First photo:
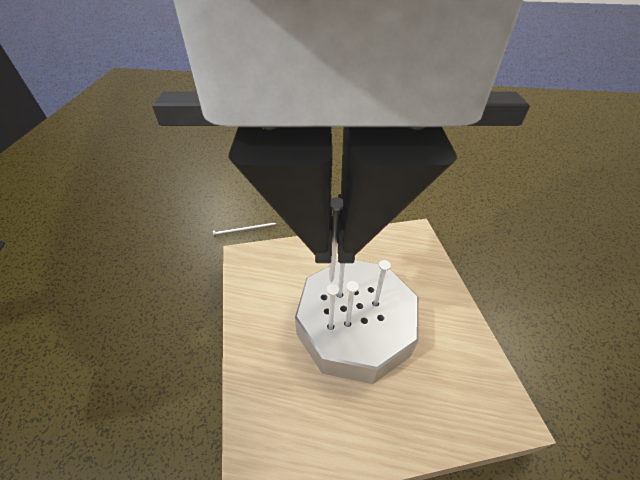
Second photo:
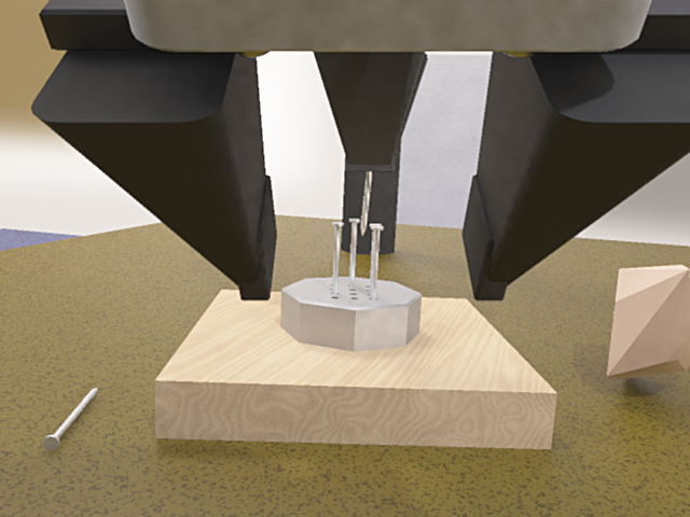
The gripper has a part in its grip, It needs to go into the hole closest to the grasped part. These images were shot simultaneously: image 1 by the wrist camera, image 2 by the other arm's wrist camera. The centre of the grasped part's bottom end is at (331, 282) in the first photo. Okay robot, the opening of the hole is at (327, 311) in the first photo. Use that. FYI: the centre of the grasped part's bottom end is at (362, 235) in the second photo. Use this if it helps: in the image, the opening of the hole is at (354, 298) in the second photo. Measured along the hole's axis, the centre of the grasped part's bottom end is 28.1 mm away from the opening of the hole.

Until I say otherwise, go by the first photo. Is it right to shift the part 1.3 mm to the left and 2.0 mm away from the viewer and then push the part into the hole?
No. Swing the part's top 3 degrees away from the viewer, pivoting on its bottom. Then make that move, and slide it straight in.
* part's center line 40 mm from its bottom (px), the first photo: (335, 221)
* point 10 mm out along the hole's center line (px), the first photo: (327, 300)
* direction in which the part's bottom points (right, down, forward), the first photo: [-0.01, 0.63, 0.78]
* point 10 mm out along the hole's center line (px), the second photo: (355, 276)
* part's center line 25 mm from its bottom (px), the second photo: (368, 177)
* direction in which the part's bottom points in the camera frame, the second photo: [-0.10, 0.98, 0.17]
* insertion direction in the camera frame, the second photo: [-0.05, 0.98, 0.17]
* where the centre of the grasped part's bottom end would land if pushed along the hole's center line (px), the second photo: (359, 298)
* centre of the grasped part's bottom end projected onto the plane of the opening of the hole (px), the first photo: (329, 315)
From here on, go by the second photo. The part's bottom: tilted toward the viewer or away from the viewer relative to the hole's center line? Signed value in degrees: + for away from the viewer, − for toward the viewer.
0
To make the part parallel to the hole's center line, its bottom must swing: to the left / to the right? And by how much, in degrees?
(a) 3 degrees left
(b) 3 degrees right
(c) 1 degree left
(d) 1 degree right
b
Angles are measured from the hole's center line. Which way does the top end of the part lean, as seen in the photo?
Right
